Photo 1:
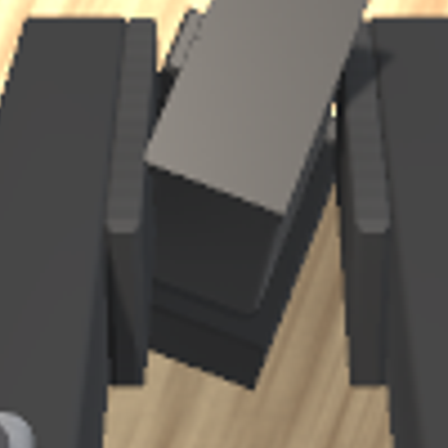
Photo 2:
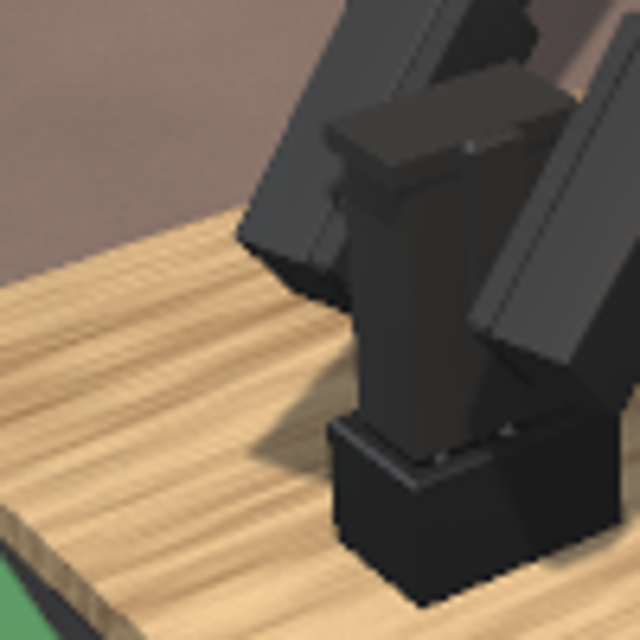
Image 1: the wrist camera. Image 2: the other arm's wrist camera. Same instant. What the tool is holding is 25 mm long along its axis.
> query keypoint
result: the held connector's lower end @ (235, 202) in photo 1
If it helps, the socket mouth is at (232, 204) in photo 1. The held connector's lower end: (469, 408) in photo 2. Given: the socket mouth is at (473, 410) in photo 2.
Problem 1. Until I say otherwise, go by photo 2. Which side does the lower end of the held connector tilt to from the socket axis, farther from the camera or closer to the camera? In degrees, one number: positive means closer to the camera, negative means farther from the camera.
0

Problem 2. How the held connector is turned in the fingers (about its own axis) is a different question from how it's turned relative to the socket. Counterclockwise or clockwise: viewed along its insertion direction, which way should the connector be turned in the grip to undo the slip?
It should be turned counterclockwise in the grip.

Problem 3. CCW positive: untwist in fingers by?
+21°

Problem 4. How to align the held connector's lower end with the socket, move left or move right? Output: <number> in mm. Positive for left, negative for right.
0
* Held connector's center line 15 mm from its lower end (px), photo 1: (250, 127)
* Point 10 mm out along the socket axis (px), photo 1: (241, 156)
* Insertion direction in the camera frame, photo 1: [-0.07, 0.36, 0.93]
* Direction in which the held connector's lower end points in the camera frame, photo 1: [-0.07, 0.36, 0.93]
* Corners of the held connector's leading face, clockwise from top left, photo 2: (355, 418), (518, 354), (582, 399), (416, 465)
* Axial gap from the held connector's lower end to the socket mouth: 0 mm
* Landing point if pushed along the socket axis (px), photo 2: (469, 410)
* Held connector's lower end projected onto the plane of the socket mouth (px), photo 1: (235, 202)

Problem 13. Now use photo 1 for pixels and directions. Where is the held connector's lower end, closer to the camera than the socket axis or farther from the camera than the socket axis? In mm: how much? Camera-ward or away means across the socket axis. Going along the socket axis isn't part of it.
0 mm
